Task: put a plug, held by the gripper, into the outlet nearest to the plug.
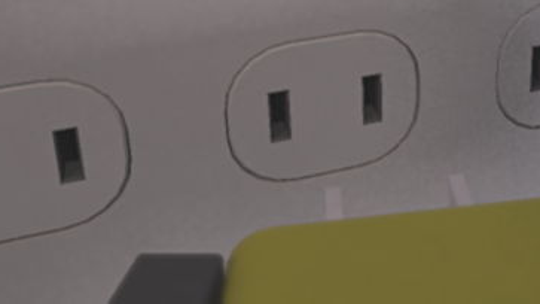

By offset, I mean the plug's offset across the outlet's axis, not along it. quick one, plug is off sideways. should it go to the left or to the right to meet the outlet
to the left
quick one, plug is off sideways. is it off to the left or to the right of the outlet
to the right
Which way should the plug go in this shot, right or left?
It should go left.
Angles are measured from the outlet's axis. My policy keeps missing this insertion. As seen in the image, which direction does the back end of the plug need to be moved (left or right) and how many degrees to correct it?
Right, 9 degrees
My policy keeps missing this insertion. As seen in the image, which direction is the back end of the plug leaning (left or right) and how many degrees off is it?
Left, 9 degrees
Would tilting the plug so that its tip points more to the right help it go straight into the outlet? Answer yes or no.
no
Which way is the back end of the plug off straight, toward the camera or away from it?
Toward the camera, by 8°.
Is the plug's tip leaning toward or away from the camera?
It's leaning away from the camera.
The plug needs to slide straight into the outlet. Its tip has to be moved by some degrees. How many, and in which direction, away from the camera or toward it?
8 degrees, toward the camera.
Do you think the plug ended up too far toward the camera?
Yes
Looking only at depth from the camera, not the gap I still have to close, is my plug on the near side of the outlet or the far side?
It's on the near side.
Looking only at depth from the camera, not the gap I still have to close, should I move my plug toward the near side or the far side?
Toward the far side.
